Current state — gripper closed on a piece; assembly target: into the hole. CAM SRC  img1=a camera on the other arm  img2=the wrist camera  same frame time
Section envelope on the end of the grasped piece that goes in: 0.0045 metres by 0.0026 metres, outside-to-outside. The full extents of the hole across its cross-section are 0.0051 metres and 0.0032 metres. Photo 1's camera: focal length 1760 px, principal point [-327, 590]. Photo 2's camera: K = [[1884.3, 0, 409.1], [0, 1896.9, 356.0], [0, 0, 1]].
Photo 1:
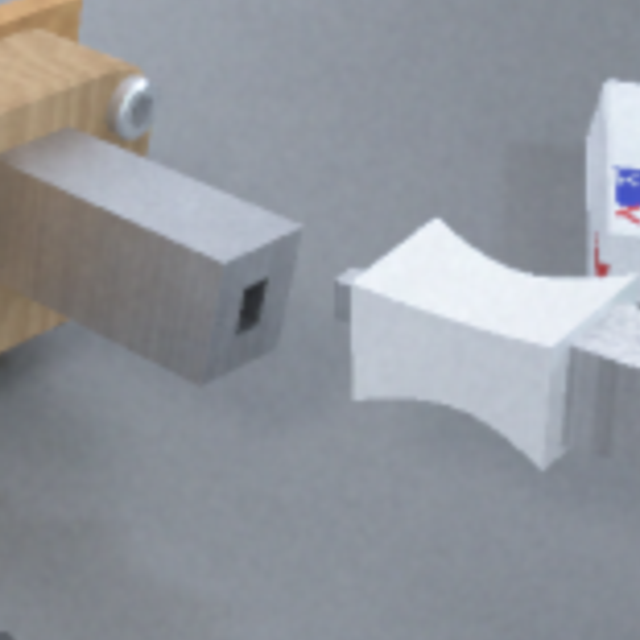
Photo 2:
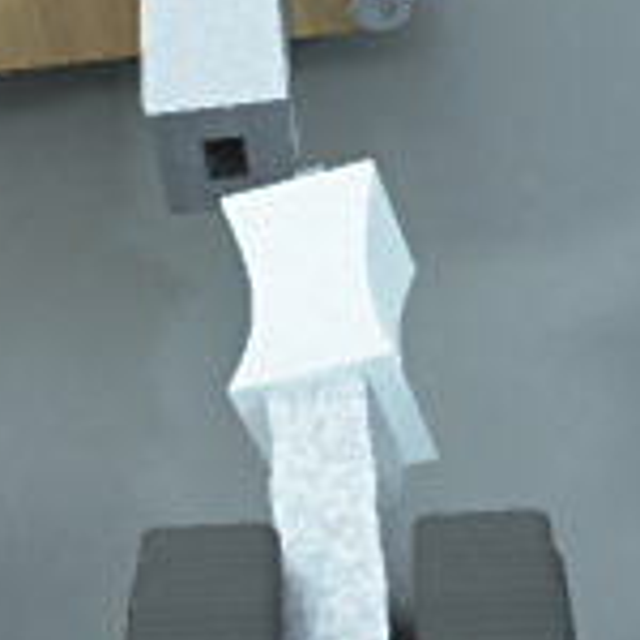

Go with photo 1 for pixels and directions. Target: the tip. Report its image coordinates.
[342, 293]
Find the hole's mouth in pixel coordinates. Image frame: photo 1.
[251, 307]
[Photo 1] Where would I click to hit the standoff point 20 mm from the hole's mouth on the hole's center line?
[429, 391]
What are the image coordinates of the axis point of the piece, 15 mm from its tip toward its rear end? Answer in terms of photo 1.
[480, 338]
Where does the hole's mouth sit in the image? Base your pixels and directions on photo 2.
[226, 159]
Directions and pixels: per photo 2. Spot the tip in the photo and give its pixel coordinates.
[316, 185]
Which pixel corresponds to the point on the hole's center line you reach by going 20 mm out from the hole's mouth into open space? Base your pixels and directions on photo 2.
[239, 352]
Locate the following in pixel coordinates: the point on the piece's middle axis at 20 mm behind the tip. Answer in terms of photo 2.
[331, 368]
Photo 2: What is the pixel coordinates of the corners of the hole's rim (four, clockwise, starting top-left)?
[203, 142], [241, 137], [248, 175], [211, 180]
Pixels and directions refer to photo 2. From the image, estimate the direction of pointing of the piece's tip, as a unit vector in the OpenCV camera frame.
[-0.09, -0.76, 0.64]
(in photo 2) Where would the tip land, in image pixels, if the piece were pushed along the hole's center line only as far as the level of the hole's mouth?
[312, 142]
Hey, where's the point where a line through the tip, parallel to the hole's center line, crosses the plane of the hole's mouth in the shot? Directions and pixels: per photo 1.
[301, 275]
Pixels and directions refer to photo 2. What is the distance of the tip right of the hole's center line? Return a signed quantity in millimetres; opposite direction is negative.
7.5
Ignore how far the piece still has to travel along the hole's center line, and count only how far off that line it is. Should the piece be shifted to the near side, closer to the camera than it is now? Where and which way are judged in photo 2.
No
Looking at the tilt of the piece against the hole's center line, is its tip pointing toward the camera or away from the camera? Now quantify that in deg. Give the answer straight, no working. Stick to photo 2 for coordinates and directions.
away, 6°
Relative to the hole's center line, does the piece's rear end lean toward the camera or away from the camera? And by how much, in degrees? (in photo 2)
toward, 6°
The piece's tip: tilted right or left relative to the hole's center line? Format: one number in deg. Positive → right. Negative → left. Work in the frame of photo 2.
1
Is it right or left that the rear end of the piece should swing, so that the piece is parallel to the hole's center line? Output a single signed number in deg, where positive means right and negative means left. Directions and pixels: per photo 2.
1
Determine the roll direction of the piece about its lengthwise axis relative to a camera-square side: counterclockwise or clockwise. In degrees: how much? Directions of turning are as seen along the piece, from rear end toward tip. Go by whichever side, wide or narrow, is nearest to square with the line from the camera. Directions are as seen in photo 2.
Can't tell exactly from this view: probably between 2° counterclockwise and 32° counterclockwise. A closer look or another angle would help.
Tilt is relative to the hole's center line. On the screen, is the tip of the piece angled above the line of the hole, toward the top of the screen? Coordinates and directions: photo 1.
No
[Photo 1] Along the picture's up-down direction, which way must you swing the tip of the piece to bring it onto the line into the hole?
Upward
